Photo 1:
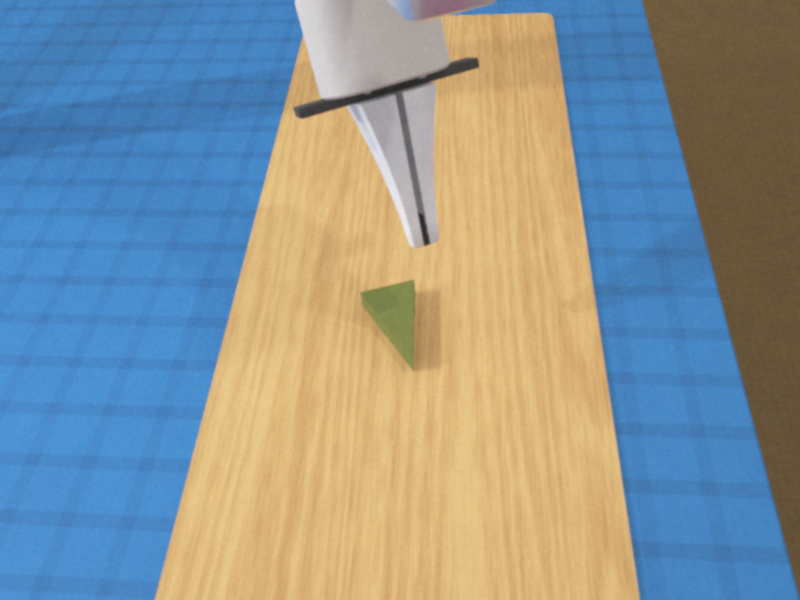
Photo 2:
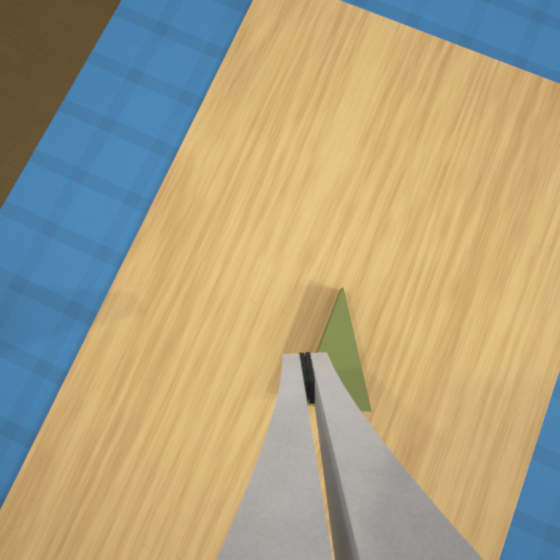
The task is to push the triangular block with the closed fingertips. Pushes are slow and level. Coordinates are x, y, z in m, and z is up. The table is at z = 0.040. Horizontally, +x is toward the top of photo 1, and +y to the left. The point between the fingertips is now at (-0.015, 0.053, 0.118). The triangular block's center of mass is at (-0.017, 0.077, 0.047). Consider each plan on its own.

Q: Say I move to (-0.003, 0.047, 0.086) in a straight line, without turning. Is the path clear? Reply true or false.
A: true

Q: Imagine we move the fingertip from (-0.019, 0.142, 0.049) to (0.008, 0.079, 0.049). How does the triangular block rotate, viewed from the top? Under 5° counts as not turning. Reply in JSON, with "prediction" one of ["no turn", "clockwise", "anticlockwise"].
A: {"prediction": "clockwise"}

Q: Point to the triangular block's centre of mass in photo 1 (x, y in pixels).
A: (395, 315)

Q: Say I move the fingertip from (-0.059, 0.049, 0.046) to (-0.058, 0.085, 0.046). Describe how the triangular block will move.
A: It slides, and turns clockwise by about 40° (seen from above).

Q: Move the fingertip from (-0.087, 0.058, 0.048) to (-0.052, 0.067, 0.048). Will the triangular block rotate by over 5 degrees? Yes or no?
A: No
